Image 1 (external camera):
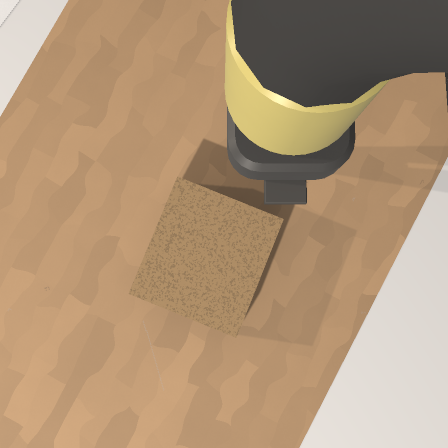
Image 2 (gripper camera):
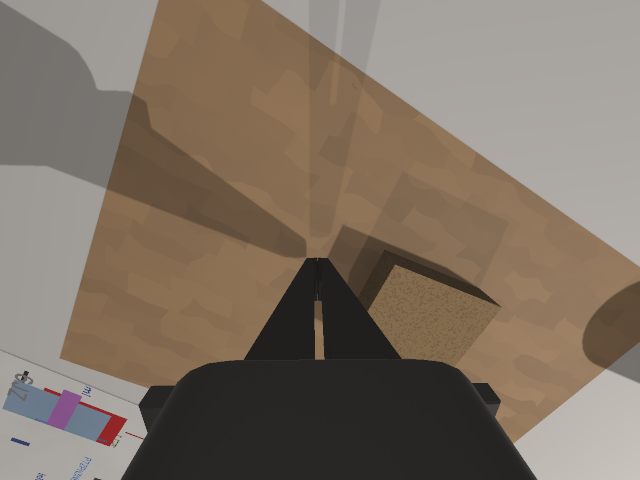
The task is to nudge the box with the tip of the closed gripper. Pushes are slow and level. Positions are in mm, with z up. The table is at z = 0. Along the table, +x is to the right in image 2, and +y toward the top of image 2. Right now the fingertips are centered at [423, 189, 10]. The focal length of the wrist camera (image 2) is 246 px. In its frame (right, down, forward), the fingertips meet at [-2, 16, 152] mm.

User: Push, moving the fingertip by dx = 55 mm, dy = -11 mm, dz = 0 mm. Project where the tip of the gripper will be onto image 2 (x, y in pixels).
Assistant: [404, 280]

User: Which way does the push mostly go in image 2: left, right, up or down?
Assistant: right

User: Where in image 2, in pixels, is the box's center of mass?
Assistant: [413, 319]

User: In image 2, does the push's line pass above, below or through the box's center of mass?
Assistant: Above it

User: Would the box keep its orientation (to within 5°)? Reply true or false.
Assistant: false
